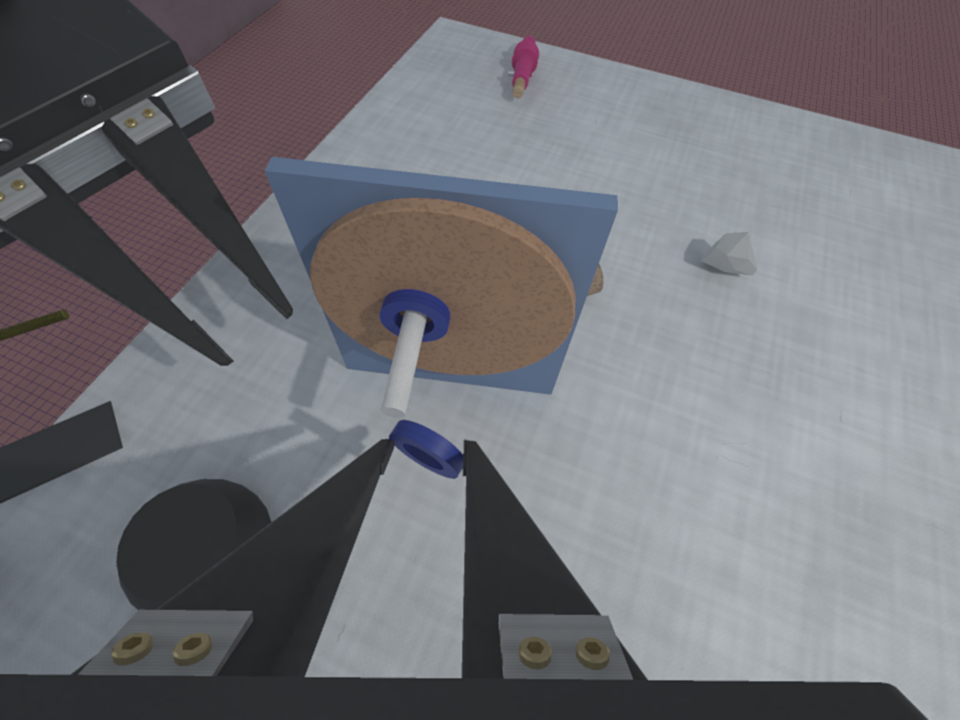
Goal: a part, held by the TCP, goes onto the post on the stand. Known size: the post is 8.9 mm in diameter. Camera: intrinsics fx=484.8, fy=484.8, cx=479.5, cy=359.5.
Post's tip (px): (392, 412)
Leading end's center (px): (431, 442)
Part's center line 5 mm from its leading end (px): (424, 454)
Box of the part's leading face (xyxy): [398, 419, 466, 463]
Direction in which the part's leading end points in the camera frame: [0.47, -0.77, 0.43]
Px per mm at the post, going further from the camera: 1.1
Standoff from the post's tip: 8.4 mm
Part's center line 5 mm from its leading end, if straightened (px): (429, 455)
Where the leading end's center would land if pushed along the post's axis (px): (436, 420)
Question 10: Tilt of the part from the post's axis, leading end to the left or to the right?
Right
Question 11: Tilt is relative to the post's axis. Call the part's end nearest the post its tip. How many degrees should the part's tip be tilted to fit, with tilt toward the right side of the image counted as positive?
-20.5°
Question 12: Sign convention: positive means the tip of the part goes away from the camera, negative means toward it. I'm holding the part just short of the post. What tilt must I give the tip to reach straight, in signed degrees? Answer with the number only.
5.5
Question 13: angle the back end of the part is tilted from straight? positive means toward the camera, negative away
-5.5°
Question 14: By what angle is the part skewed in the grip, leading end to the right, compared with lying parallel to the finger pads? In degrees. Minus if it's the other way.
27.7
